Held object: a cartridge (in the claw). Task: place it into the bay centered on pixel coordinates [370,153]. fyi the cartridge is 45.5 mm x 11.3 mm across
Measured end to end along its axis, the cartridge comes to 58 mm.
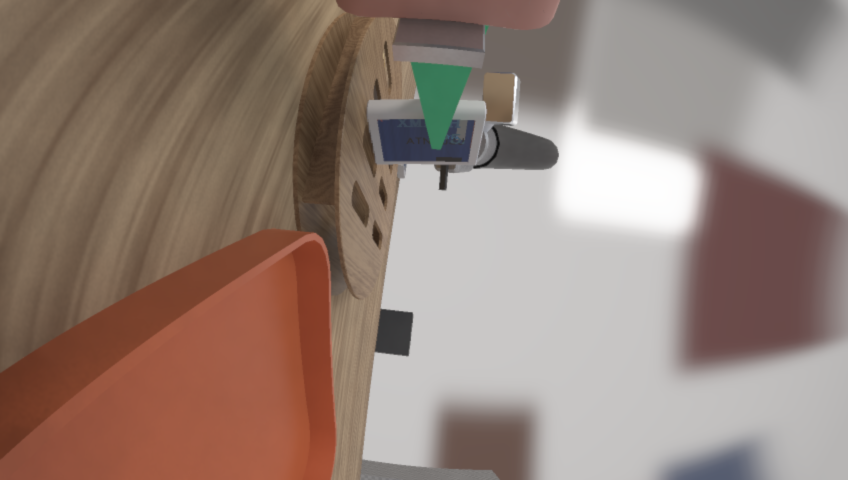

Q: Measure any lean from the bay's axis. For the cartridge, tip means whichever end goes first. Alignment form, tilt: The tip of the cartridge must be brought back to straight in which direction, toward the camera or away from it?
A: The tip must be brought back 2° away from the camera.
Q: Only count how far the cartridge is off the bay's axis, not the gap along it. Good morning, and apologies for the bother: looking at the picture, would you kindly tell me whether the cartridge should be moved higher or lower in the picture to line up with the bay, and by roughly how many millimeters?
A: Lower, by 10.6 mm
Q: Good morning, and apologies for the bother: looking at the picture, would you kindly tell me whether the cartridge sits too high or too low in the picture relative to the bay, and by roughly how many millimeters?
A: Too high, by 10.6 mm
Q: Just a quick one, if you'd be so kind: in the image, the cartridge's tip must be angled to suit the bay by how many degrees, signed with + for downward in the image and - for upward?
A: -5°
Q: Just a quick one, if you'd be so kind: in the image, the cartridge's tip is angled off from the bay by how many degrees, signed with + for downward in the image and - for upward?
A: +5°
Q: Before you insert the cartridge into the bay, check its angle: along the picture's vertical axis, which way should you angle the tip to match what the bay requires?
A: Up
